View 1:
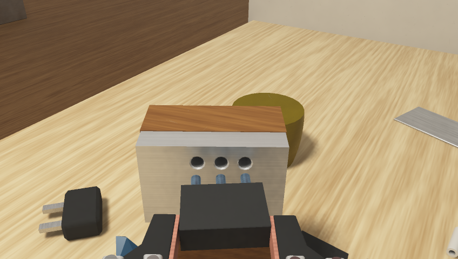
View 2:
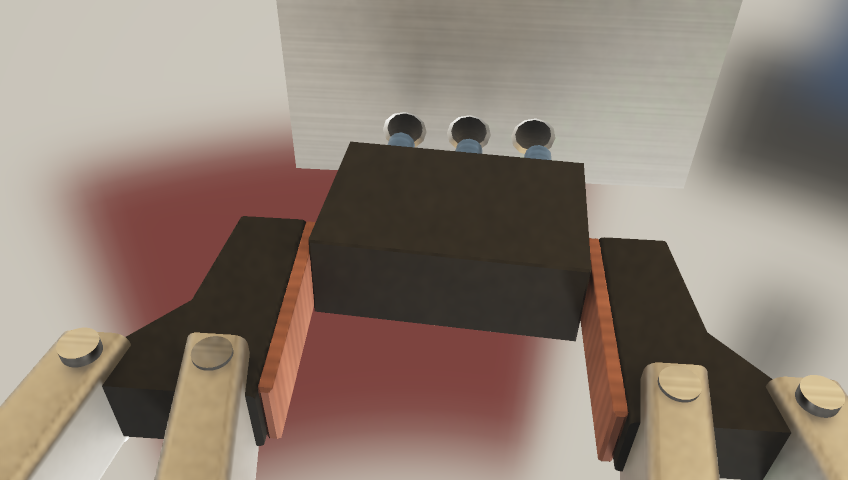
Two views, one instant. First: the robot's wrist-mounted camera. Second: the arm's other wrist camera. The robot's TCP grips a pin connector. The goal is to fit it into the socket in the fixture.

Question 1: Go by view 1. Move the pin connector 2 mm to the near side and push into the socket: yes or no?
No. Swing the pin connector's rear end 4 degrees left and 4 degrees to the near side, pivoting on its leading end. Then make that move, and slide it straight in.
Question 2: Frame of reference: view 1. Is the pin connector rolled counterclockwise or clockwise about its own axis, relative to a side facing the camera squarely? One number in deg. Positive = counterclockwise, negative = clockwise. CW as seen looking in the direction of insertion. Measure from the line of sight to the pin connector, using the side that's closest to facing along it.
-4
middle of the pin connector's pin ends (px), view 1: (220, 177)
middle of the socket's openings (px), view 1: (221, 163)
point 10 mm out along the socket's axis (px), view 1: (220, 175)
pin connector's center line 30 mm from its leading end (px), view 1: (224, 224)
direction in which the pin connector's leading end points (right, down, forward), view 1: [-0.07, -0.56, 0.83]
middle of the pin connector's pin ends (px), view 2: (469, 150)
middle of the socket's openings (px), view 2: (468, 134)
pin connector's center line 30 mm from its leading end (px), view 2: (451, 256)
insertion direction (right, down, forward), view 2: [0.07, -0.66, 0.75]
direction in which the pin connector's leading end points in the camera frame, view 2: [0.13, -0.60, 0.79]
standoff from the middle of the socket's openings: 9 mm
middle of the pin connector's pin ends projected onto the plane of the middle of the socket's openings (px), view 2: (470, 123)
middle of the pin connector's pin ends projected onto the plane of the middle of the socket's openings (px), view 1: (220, 166)
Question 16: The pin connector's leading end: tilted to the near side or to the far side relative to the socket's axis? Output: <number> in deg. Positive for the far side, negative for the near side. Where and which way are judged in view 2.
+4
